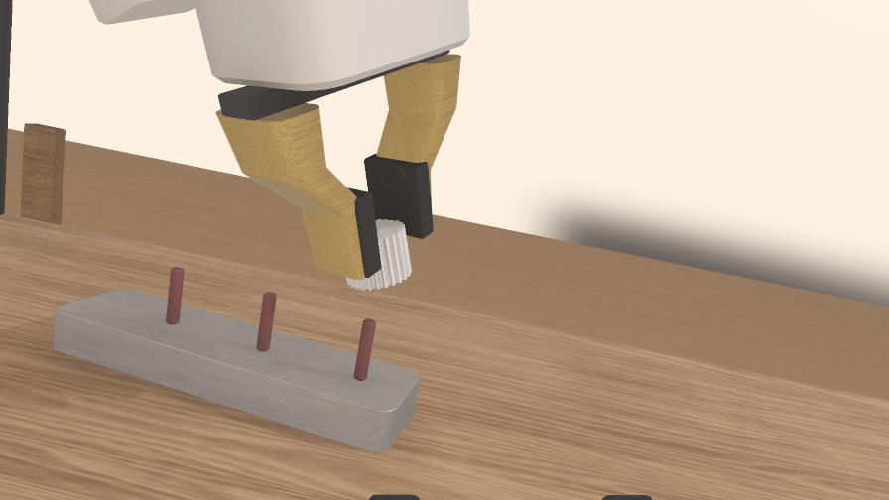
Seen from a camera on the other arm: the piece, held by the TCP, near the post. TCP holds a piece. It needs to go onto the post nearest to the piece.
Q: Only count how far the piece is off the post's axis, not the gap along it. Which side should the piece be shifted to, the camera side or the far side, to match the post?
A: The far side, 2.1 mm.

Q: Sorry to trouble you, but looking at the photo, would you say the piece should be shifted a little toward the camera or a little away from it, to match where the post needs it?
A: away

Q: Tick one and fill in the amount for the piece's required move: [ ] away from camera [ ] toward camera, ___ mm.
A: Away from camera, 2.1 mm

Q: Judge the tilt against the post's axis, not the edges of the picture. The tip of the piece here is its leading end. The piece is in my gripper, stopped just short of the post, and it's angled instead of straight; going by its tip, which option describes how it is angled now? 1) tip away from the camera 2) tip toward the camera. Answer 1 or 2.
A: 1

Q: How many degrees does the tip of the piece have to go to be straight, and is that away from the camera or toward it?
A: 9°, toward the camera

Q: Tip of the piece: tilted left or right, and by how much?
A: Right by 18°

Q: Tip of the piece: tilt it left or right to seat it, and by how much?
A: Left by 18°
